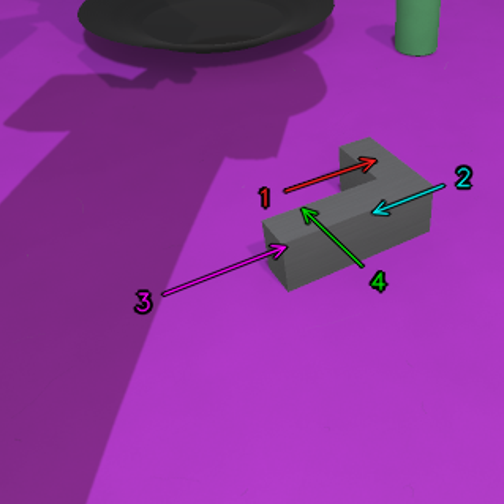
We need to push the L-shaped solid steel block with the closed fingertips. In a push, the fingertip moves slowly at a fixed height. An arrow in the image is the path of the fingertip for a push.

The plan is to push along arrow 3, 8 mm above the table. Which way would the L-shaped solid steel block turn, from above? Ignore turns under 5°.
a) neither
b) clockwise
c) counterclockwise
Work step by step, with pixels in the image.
The push goes from (163, 294) to (285, 247).
In the image, it goes mostly right.
The center of mass is at (359, 210). Projected to the push's height, it's at (359, 219).
The push's line passes through the center of mass.
Pushing right, through the center of mass, slides it with almost no turn.
Answer: a
